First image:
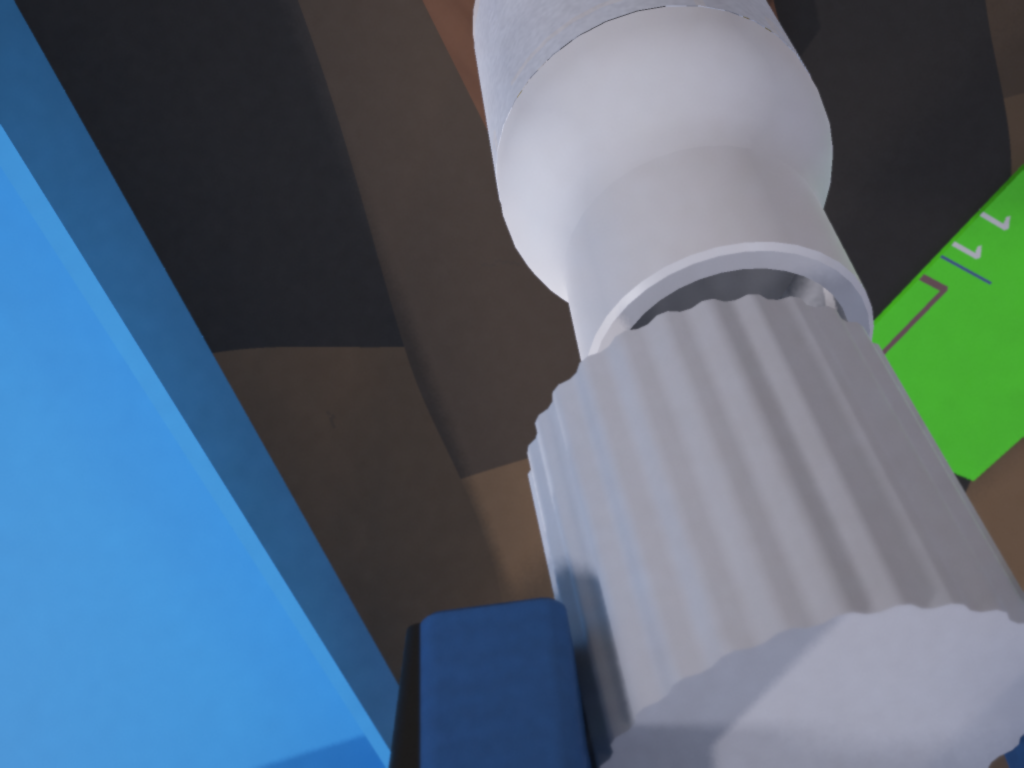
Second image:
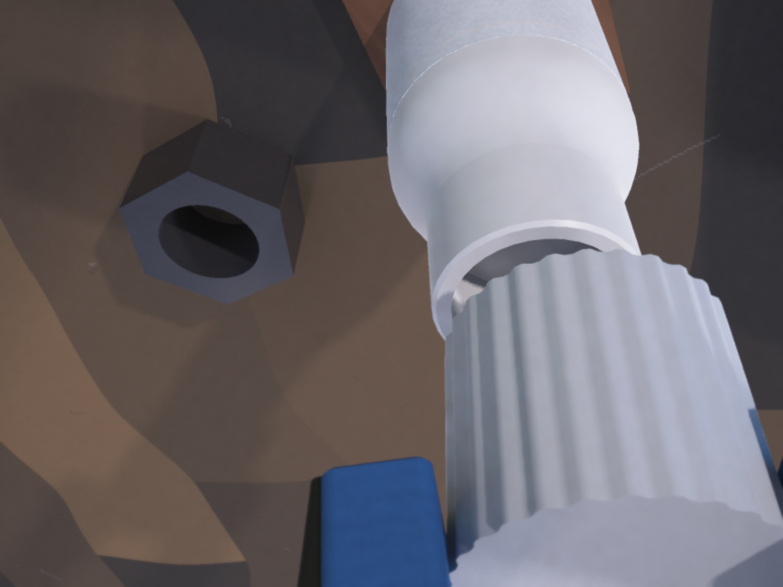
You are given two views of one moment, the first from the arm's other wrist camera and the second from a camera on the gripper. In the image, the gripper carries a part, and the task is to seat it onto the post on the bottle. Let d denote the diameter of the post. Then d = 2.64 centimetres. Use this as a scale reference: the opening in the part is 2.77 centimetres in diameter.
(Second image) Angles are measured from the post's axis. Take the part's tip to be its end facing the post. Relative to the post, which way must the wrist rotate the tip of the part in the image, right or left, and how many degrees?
Left, 2.8 degrees
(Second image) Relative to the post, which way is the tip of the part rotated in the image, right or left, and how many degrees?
Right, 2.8 degrees
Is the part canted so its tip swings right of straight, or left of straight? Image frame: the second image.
Right
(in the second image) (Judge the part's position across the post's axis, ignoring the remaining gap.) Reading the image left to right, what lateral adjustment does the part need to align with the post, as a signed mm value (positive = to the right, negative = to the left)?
-3.8 mm
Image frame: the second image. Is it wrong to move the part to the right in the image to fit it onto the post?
Yes
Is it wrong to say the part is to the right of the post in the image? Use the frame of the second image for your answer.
No
